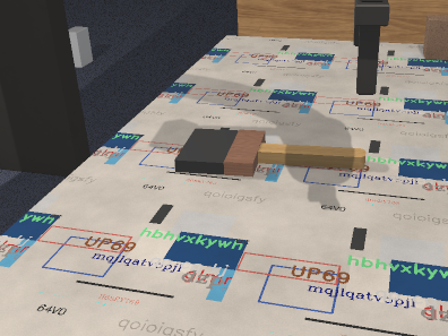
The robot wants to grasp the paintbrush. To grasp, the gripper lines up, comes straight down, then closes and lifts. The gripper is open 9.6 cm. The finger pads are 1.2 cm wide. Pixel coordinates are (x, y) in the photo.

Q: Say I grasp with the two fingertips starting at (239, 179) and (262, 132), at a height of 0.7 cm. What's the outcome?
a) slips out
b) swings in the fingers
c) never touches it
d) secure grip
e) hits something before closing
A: d
